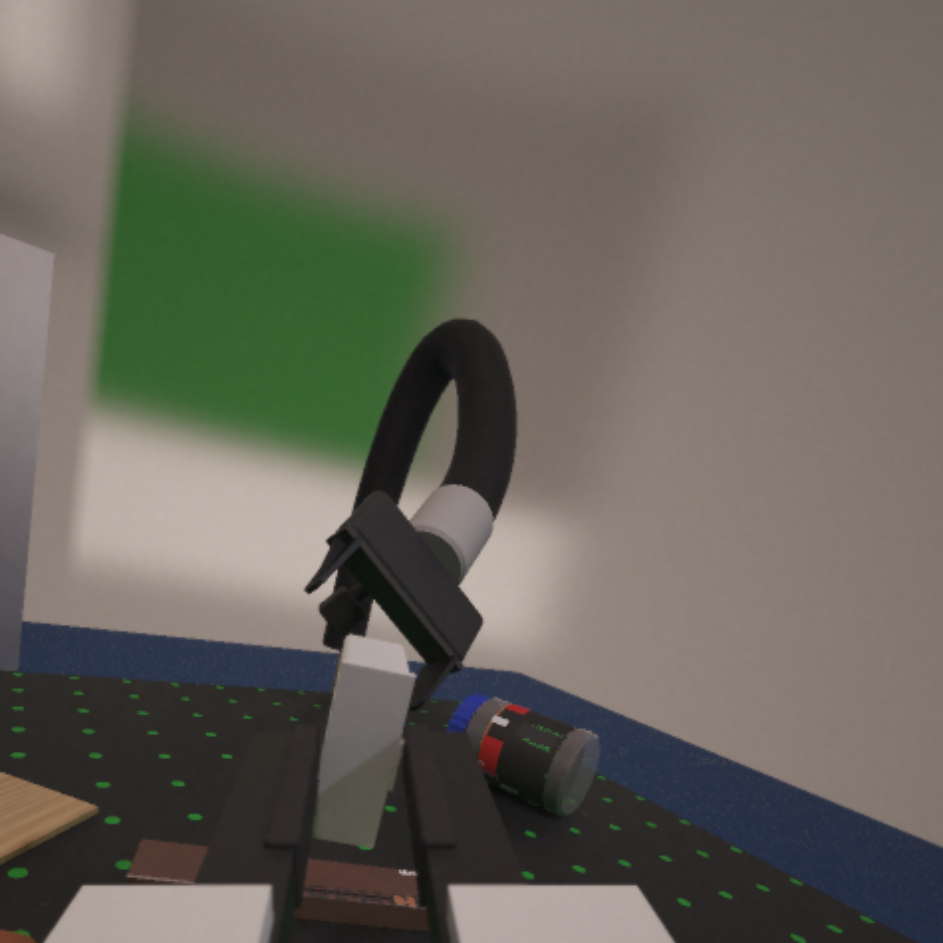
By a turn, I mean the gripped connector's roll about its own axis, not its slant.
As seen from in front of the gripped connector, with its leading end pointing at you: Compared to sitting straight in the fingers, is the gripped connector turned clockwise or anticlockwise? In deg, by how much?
11.8 deg anticlockwise
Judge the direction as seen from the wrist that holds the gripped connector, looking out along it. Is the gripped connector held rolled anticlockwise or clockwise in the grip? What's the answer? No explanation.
clockwise
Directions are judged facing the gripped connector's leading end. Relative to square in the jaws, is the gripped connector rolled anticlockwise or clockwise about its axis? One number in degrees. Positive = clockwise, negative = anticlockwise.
-11.8
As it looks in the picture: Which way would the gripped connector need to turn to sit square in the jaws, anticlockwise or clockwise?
anticlockwise
